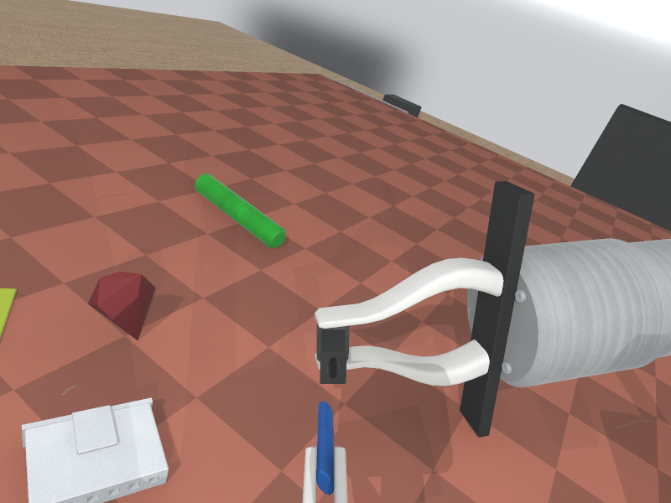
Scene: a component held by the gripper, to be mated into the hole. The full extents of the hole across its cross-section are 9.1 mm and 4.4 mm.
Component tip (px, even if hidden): [325, 411]
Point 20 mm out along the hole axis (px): [333, 407]
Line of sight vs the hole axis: 37°
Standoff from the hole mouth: 23 mm
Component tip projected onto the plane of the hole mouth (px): [326, 364]
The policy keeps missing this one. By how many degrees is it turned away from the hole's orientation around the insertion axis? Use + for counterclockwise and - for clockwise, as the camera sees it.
18°
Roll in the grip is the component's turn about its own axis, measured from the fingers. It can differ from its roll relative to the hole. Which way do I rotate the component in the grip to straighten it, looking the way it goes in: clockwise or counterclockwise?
clockwise
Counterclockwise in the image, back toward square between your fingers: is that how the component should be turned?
No
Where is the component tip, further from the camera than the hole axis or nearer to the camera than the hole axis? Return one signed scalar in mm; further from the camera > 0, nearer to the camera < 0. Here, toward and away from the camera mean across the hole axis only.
-2
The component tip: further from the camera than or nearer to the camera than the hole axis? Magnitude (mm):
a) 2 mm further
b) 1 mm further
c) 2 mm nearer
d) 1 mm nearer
c
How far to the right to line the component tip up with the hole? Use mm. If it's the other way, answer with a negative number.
2
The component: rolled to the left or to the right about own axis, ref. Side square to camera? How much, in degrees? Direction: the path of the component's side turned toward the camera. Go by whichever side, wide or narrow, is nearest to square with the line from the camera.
Left, 18°
